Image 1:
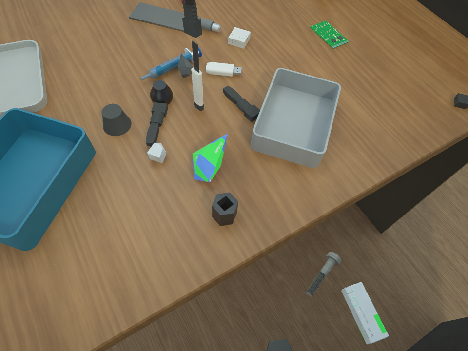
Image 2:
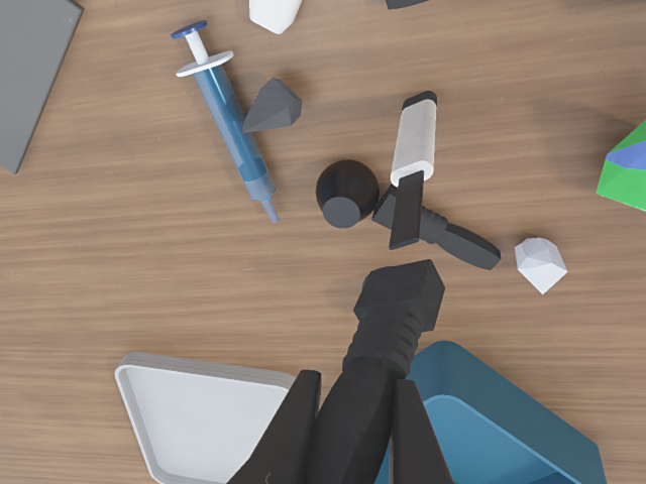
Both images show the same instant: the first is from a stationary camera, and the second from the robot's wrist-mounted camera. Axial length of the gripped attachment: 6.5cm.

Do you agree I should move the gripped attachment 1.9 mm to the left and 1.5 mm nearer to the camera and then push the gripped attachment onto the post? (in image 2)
Not yet. Swing the gripped attachment's rear end 10° to the right, pivoting on its leading end. Then make that move, and push it straight on.
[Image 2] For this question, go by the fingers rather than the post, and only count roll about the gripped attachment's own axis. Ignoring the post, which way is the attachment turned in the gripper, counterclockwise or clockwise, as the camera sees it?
It's turned counterclockwise in the gripper.
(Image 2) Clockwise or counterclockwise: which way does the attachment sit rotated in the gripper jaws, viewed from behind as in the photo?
Counterclockwise
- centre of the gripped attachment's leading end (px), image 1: [193, 33]
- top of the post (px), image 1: [194, 42]
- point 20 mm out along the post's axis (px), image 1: [193, 26]
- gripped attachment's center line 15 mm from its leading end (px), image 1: [191, 19]
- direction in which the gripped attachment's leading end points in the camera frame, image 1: [0.03, 0.62, 0.78]
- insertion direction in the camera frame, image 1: [-0.05, 0.50, 0.87]
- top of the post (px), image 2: [403, 244]
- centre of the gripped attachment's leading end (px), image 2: [407, 279]
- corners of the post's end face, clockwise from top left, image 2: [389, 247], [416, 239], [418, 241], [390, 250]
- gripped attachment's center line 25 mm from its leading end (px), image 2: [382, 347]
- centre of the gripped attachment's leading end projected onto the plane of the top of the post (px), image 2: [410, 249]
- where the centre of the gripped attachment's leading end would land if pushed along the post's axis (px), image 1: [194, 44]
